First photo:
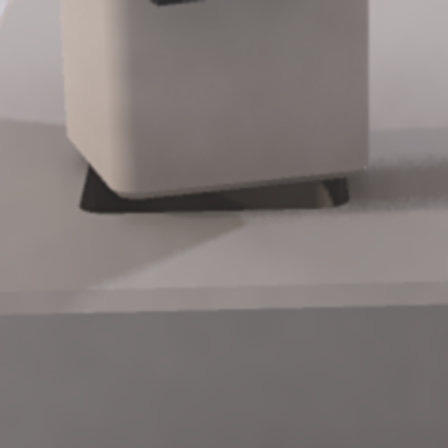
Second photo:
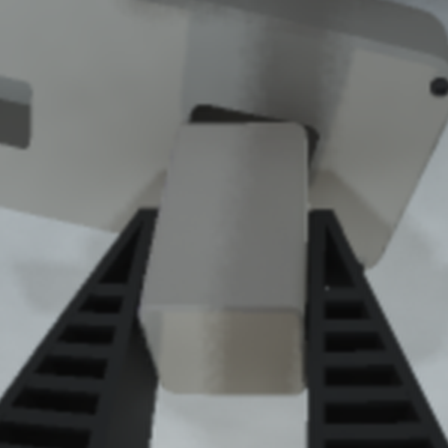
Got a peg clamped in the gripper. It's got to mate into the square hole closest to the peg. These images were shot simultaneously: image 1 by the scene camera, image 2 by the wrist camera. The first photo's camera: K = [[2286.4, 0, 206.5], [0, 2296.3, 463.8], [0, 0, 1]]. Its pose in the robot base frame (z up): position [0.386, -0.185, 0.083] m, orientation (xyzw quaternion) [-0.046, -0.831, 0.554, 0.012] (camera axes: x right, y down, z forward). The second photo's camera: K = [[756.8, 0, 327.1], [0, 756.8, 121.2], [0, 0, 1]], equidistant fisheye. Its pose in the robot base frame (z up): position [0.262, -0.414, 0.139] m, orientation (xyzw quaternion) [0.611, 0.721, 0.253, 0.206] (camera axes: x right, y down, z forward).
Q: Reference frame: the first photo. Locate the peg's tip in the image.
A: (213, 156)
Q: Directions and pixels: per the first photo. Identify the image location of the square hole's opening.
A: (215, 174)
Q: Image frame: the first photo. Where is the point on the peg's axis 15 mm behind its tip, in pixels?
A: (209, 9)
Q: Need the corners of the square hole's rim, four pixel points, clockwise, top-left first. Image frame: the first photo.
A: (93, 143), (340, 137), (350, 208), (76, 214)
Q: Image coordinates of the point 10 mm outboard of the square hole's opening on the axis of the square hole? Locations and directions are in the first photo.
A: (212, 77)
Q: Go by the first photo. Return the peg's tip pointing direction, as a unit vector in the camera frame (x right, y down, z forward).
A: [0.03, 0.92, 0.39]
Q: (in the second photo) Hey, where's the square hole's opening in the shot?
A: (244, 163)
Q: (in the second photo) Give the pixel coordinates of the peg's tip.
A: (244, 170)
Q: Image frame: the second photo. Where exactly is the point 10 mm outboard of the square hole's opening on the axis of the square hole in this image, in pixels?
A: (241, 196)
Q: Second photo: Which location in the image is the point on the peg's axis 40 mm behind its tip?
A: (229, 325)
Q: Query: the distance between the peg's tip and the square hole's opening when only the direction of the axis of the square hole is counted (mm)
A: 2 mm
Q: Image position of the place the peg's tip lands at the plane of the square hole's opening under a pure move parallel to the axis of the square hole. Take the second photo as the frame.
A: (245, 164)
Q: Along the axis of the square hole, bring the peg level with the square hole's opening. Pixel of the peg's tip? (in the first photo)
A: (214, 174)
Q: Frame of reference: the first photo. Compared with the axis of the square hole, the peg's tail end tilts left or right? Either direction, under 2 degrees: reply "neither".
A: neither
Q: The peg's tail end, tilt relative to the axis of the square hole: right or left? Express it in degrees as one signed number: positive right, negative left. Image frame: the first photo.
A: 0
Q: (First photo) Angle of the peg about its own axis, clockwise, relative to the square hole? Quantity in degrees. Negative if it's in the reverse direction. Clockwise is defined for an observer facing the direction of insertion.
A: -16
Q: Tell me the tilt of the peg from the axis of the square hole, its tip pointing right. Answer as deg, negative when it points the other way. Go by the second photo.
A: 0
